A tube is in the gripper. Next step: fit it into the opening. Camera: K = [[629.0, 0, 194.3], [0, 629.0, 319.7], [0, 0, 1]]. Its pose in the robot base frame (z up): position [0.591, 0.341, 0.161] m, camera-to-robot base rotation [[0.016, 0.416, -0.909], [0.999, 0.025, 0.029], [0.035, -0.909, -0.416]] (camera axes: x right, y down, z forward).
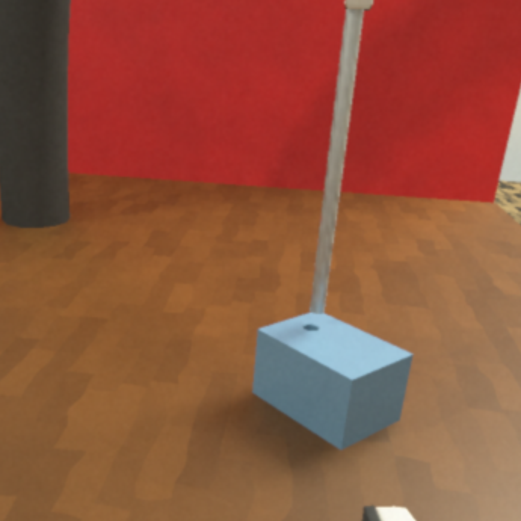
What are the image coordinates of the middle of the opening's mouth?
(311, 327)
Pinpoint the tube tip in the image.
(316, 311)
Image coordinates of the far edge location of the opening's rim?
(311, 324)
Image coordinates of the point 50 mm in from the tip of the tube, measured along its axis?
(329, 207)
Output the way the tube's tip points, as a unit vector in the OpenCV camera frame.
[-0.04, 0.92, 0.39]
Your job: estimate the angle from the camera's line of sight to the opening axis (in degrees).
65.6°
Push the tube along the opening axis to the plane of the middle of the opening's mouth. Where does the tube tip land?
(315, 325)
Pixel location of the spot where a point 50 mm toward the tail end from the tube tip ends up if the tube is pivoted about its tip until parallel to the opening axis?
(329, 208)
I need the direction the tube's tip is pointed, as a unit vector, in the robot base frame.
[0.03, -0.01, -1.00]
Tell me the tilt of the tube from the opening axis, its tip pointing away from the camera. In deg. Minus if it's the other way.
-1.5
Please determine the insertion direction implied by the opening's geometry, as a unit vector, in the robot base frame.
[0.00, 0.00, -1.00]
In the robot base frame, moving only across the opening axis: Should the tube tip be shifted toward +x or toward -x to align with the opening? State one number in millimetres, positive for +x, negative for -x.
2.5
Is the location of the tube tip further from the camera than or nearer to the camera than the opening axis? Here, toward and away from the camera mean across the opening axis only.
Further
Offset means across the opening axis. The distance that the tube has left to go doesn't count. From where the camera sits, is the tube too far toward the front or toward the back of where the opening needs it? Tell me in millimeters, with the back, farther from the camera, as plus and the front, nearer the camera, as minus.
+3.0 mm
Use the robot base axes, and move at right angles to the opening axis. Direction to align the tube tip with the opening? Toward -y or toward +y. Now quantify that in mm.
-y, 2.5 mm
